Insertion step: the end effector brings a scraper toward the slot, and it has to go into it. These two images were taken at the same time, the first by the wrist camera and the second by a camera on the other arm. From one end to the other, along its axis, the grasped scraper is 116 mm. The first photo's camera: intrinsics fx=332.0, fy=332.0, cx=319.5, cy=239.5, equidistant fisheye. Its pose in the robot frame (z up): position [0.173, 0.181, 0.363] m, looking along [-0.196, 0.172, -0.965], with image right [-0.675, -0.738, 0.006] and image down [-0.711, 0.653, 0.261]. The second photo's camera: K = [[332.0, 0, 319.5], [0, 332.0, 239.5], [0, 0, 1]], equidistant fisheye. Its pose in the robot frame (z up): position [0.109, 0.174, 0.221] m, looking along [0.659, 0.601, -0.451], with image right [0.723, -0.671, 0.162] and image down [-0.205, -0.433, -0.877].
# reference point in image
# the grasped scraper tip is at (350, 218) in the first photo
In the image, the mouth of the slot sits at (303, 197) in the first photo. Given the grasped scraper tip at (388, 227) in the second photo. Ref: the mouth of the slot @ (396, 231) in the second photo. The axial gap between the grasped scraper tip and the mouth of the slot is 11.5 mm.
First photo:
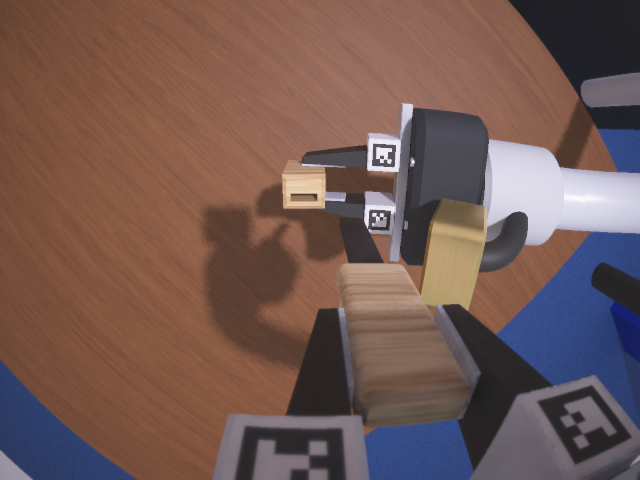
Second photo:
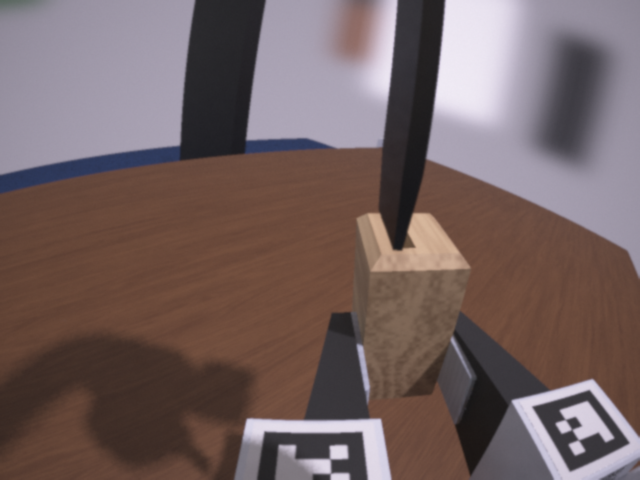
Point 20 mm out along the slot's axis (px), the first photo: (302, 211)
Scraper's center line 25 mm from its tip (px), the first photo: (356, 236)
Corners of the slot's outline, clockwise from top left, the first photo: (290, 193), (317, 193), (317, 201), (290, 201)
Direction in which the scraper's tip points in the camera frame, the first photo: [-0.02, -0.35, 0.94]
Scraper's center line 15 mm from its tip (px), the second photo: (408, 92)
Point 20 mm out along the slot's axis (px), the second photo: (405, 125)
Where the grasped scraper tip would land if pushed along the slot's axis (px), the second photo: (380, 307)
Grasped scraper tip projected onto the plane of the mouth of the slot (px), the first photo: (348, 210)
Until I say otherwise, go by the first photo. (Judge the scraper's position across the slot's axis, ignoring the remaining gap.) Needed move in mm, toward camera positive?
8.8 mm
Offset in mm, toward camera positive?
-8.8 mm
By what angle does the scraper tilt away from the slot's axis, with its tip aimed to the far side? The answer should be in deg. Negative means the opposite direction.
4
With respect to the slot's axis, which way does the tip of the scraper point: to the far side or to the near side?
Far side
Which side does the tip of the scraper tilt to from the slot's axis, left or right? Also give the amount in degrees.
1 degree left
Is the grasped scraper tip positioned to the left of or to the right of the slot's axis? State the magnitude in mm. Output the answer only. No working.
21.9 mm right
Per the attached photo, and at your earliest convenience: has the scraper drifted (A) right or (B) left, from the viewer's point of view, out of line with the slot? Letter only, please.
A
